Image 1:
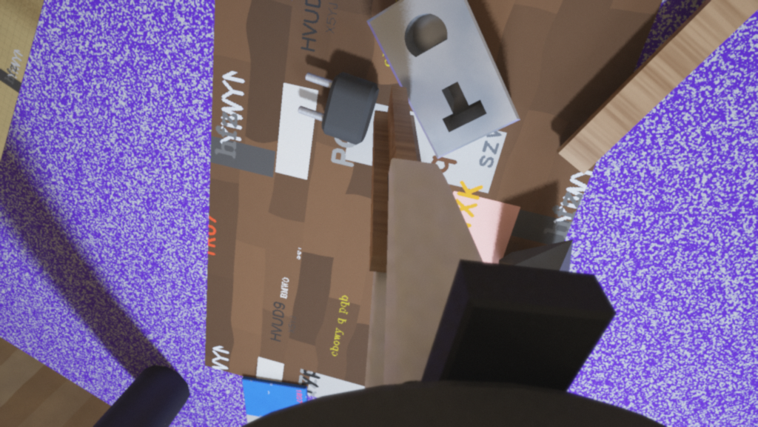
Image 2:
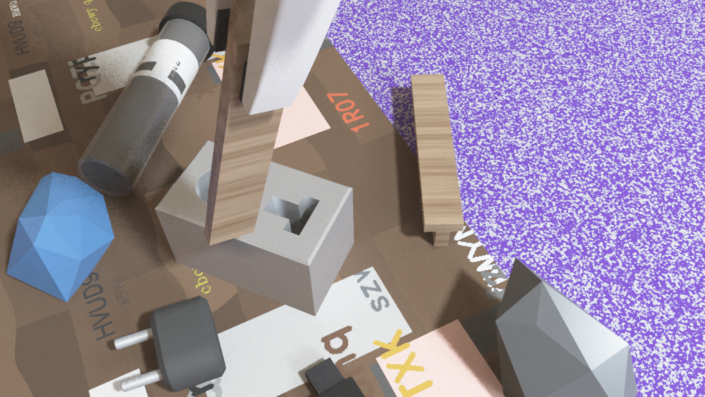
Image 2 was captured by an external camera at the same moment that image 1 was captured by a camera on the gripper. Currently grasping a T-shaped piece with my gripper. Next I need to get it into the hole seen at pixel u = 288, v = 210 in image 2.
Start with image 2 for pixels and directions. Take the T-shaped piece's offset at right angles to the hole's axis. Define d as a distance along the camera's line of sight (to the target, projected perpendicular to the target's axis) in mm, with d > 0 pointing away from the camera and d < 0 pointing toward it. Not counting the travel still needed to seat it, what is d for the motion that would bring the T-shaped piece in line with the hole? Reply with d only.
9
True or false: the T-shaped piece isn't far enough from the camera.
True
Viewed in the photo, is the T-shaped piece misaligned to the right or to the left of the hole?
Left
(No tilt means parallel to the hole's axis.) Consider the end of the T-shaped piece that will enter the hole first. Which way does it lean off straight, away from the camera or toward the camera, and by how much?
Away from the camera, 7°
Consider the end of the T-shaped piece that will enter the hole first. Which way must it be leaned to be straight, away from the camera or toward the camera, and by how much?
Toward the camera, 7°
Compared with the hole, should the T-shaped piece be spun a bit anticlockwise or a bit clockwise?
anticlockwise
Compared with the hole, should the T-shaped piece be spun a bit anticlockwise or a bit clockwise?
anticlockwise
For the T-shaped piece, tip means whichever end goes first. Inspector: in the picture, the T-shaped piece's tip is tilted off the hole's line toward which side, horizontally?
Left
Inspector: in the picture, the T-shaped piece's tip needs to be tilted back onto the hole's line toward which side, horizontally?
Right
